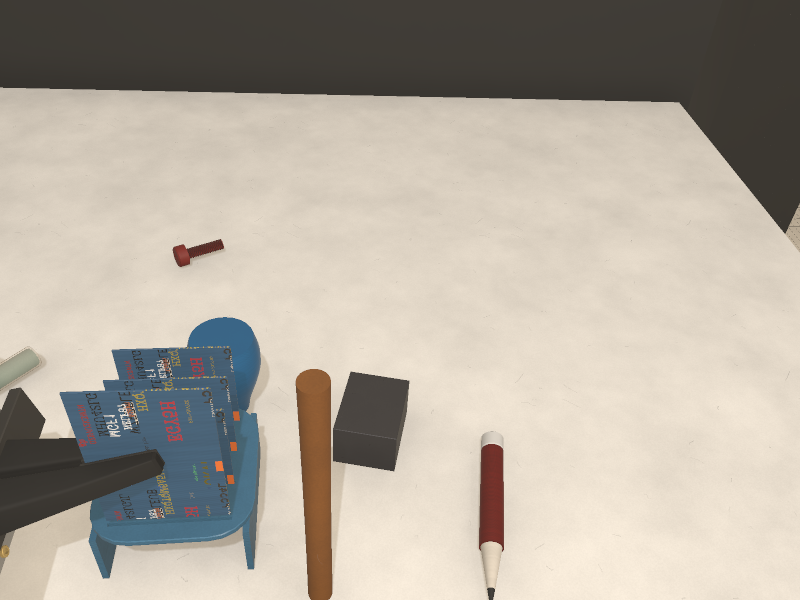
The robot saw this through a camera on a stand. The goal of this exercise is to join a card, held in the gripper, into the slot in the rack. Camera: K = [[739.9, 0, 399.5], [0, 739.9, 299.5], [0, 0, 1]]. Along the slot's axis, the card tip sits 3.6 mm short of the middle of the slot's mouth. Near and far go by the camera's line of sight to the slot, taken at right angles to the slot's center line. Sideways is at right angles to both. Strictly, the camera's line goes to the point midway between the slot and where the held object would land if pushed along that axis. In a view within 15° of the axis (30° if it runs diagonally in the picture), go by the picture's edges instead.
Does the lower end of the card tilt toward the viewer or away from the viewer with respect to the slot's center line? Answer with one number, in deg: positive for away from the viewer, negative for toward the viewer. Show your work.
If it were straight, the card would be seen about 36° from end-on
It's seen about 34° from end-on
Its tail end leans 36 - 34 = 2° toward the viewer, so its lower end points away from the viewer
Answer: 2
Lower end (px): x=169, y=517
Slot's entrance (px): x=170, y=521
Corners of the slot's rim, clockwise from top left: x=109, y=523, x=230, y=516, x=230, y=519, x=108, y=526
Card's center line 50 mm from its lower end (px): x=151, y=449
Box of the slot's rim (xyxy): [108, 516, 230, 526]
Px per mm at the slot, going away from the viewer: 1.8
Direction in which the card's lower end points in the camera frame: [-0.06, 0.74, 0.67]
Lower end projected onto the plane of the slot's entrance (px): x=170, y=521
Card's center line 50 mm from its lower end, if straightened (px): x=151, y=445
